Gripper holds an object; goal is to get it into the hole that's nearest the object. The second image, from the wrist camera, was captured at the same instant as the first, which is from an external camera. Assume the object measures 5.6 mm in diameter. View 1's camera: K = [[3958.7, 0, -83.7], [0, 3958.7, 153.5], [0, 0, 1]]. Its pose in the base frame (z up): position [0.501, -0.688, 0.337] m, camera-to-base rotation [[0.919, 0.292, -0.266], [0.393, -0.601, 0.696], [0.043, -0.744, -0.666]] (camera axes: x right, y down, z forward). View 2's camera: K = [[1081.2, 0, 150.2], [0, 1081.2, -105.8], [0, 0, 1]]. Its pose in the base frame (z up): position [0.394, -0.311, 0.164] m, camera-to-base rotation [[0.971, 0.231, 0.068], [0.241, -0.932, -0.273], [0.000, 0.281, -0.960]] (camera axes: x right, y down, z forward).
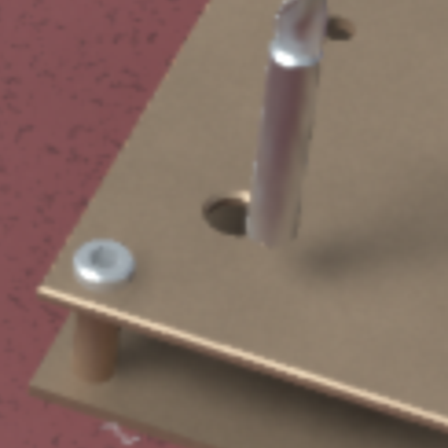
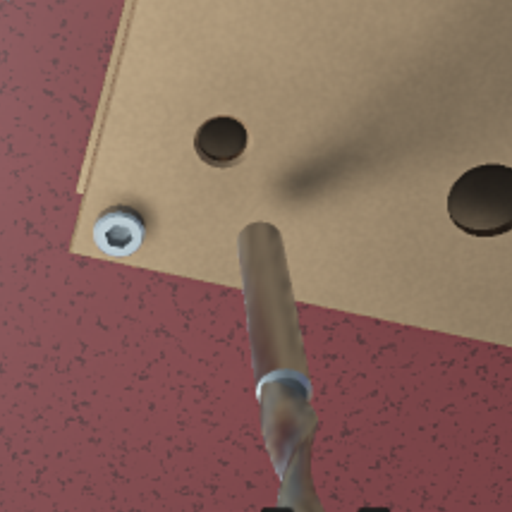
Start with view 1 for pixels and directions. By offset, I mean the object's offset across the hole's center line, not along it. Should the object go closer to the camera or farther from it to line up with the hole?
Farther

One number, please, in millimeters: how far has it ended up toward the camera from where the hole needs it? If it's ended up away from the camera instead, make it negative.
+9.7 mm

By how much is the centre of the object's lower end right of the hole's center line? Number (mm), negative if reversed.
4.1

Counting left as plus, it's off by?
-4.1 mm

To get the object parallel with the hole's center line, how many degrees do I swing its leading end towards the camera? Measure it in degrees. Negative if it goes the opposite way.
0

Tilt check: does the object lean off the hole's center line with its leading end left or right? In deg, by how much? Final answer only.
0 deg

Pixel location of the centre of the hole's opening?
[235, 213]

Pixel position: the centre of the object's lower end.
[271, 233]

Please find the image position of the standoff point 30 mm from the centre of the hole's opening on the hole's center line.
[263, 3]

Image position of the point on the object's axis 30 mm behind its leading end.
[301, 18]

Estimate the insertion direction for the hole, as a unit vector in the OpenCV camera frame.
[-0.04, 0.74, 0.67]

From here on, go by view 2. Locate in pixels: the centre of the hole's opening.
[223, 141]

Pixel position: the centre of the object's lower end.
[259, 239]

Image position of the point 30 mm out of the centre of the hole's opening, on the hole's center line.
[243, 293]

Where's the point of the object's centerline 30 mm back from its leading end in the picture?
[289, 423]

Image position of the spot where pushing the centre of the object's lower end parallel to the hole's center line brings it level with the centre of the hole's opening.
[254, 209]

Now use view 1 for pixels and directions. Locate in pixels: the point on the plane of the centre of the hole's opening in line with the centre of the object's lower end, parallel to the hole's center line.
[264, 277]
